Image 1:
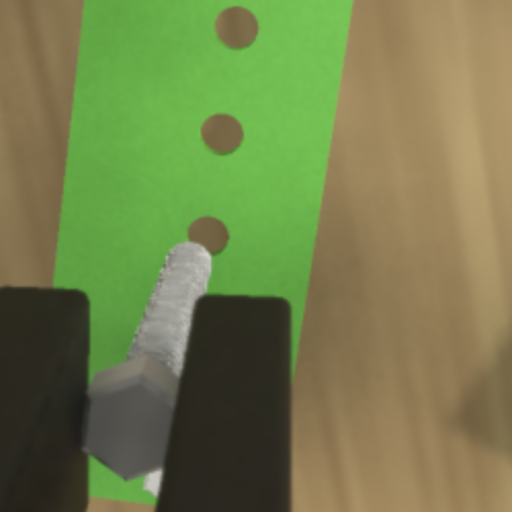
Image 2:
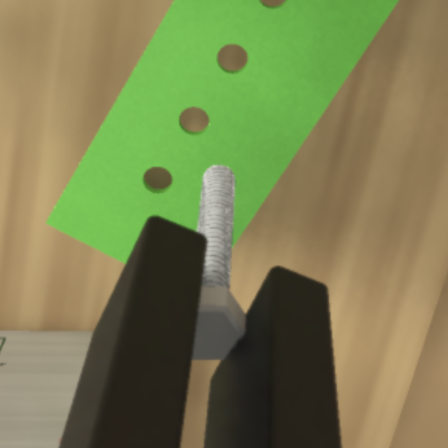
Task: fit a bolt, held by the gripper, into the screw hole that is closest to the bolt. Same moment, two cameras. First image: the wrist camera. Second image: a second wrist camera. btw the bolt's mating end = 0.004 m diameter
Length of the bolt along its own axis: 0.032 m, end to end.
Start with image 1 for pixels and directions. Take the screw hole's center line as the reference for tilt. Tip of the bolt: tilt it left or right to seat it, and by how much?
Left by 2.1°
